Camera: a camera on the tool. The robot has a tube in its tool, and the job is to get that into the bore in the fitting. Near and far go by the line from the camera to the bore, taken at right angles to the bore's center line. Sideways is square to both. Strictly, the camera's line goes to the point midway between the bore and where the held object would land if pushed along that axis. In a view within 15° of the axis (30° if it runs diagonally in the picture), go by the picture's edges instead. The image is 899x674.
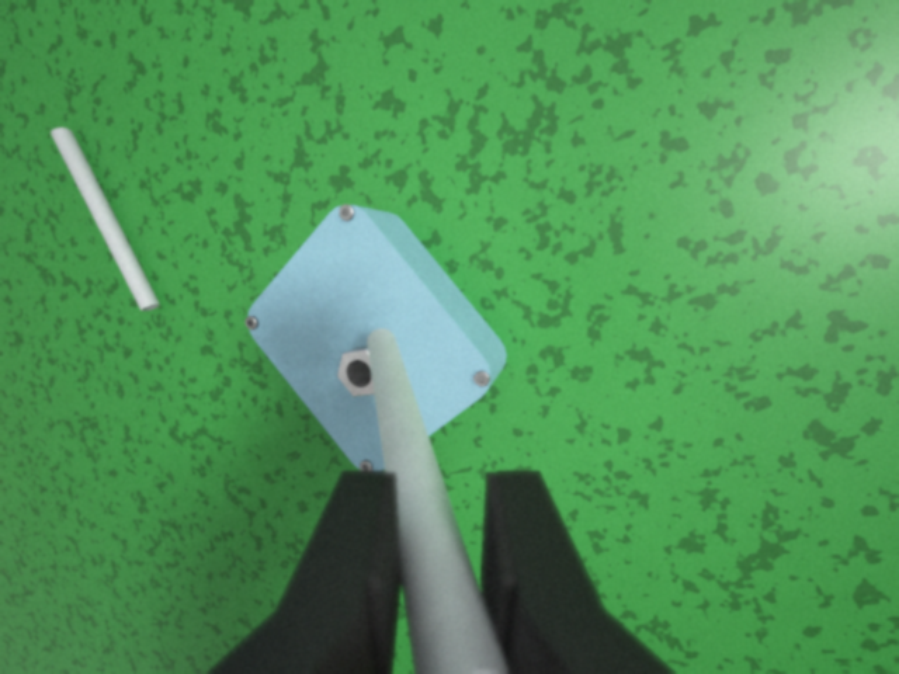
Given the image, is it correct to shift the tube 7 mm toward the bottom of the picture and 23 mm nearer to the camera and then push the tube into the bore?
No. That move goes the wrong way. Swing the tube's back end 21 deg toward the top of the picture and 25 deg further from the camera, pivoting on its leading end. Move the tube 7 mm toward the bottom of the picture and 23 mm further from the camera. Then push it straight in.
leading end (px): x=381, y=342
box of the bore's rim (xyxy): [346, 359, 371, 387]
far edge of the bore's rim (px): x=348, y=378
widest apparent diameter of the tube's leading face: 29 px
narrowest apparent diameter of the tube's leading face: 27 px
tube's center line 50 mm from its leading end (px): x=399, y=417
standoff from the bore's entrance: 13 mm
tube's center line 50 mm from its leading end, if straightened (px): x=278, y=386
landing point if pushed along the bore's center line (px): x=398, y=334
